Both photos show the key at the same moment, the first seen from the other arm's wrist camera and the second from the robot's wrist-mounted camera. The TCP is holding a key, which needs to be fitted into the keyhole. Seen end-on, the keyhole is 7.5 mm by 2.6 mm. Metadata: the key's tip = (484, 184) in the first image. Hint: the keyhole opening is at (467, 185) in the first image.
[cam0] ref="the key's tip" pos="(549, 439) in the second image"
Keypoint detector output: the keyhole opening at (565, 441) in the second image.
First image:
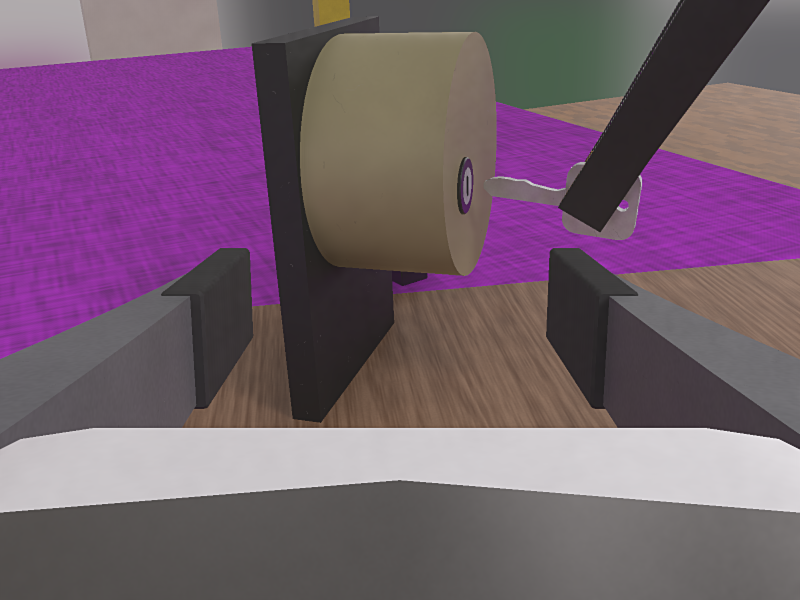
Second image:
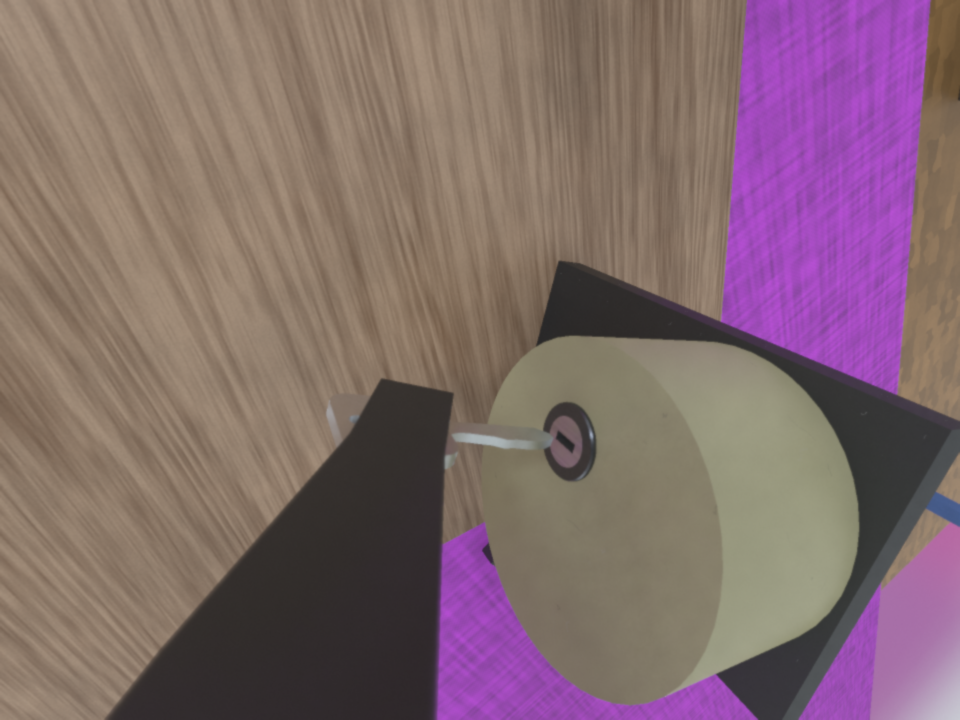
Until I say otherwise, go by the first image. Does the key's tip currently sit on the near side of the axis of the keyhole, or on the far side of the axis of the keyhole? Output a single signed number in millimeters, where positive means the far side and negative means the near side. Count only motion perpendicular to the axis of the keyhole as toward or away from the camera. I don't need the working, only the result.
-2
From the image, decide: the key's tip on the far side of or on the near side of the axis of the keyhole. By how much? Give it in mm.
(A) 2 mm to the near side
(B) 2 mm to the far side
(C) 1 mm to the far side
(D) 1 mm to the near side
A
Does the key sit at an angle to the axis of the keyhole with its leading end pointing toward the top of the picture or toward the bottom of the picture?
up
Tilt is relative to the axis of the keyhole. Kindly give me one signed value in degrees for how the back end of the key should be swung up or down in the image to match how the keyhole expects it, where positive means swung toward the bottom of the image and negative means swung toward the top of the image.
-6°
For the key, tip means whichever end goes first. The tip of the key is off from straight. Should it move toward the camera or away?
toward
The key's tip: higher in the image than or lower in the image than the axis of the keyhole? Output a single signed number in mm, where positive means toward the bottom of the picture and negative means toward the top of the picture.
-1
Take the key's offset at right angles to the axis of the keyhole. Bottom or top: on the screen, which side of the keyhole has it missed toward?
top
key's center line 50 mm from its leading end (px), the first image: (629, 205)
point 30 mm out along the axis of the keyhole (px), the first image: (552, 189)
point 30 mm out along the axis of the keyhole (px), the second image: (462, 450)
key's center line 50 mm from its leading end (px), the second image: (348, 426)
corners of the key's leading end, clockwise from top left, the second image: (549, 433), (553, 437), (550, 445), (546, 441)
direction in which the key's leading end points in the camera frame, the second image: [0.88, 0.12, 0.47]
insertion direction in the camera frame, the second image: [0.86, 0.01, 0.50]
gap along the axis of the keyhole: 7 mm
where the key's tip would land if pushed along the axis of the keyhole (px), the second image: (570, 437)
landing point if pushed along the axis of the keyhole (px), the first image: (466, 183)
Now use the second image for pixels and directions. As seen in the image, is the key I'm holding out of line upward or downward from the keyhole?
upward
